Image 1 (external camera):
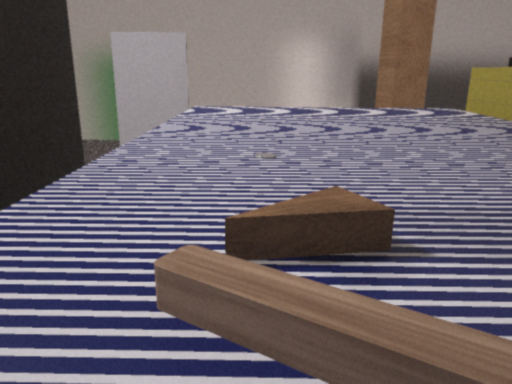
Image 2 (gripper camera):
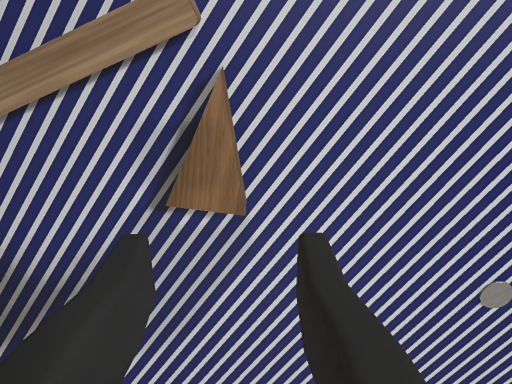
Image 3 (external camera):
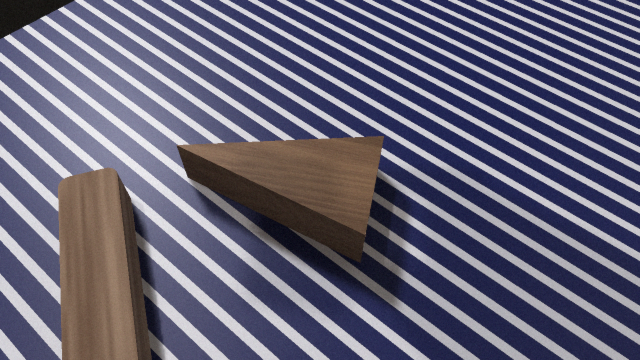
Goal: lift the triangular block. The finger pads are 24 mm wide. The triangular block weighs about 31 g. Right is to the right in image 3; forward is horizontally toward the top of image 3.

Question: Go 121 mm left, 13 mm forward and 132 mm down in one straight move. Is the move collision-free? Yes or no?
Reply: Yes
